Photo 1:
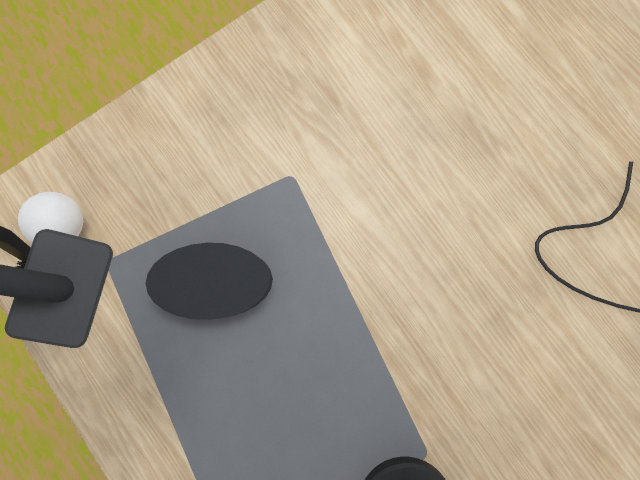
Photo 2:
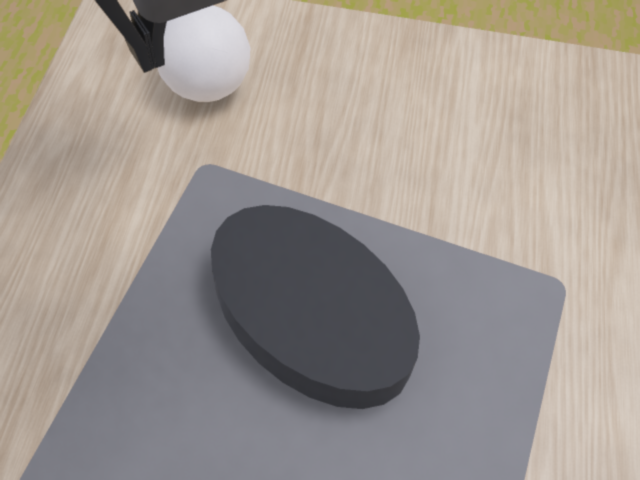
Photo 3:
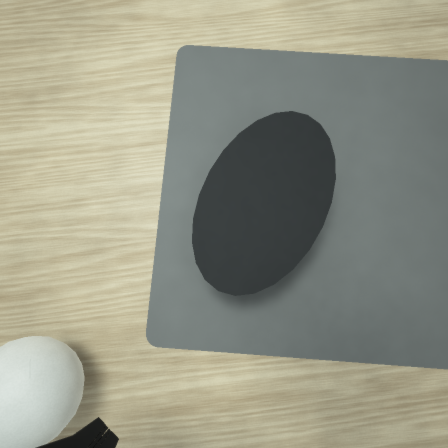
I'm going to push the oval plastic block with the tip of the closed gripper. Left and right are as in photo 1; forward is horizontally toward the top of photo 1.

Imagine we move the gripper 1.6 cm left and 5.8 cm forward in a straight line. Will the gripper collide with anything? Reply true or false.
false
